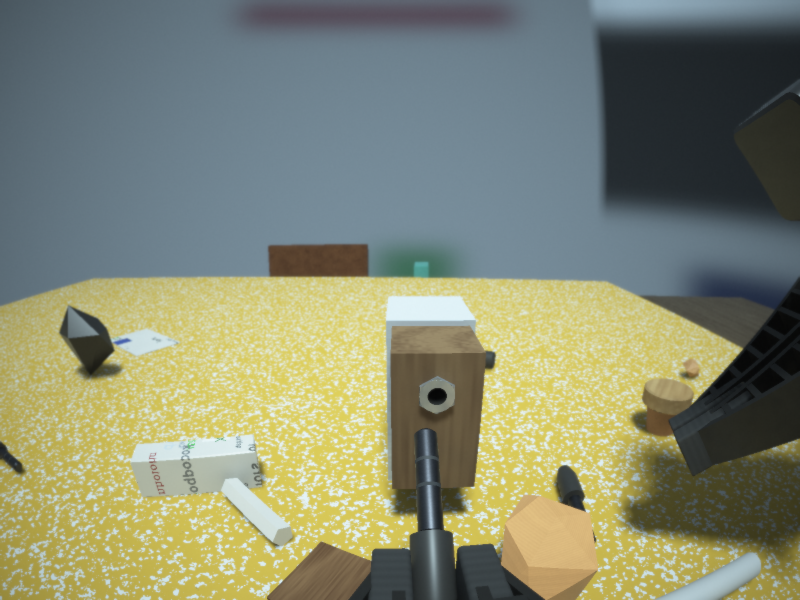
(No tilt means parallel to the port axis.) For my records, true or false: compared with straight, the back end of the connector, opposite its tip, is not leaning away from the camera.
False
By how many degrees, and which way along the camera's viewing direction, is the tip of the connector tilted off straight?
28° toward the camera
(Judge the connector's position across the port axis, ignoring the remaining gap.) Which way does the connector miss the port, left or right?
left
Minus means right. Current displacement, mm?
5.4 mm
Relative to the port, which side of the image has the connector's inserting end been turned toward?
Right
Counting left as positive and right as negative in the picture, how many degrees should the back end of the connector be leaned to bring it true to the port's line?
-4°
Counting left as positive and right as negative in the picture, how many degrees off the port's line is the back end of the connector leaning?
4°
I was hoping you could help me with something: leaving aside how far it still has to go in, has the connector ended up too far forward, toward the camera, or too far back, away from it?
forward
